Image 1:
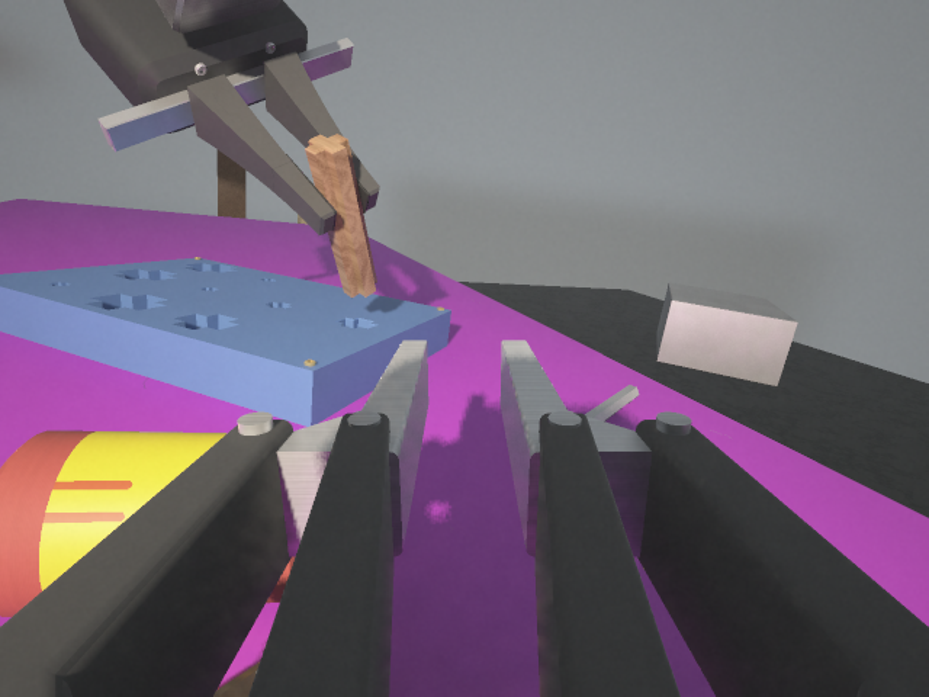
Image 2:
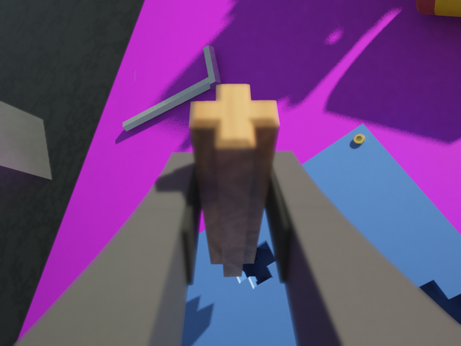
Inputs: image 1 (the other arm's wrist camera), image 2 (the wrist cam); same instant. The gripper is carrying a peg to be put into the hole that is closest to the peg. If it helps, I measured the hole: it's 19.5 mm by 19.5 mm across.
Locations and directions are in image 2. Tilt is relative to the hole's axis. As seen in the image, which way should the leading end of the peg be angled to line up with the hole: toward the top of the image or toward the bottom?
top
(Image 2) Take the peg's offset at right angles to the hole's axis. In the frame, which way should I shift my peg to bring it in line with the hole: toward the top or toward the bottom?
bottom
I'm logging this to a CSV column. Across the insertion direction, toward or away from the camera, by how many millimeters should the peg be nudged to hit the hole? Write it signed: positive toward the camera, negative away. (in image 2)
0.8
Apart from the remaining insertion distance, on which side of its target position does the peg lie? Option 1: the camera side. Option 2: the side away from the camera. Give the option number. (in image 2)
2
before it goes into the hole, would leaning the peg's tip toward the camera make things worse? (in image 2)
no
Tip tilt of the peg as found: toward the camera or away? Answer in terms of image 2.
As found, the tip is tilted 26° away from the camera.
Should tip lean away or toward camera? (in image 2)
toward
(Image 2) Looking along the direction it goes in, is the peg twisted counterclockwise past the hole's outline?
No.
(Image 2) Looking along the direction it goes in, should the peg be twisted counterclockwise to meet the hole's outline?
Yes.
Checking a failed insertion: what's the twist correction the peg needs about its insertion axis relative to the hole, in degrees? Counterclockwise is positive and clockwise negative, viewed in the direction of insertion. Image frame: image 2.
22°
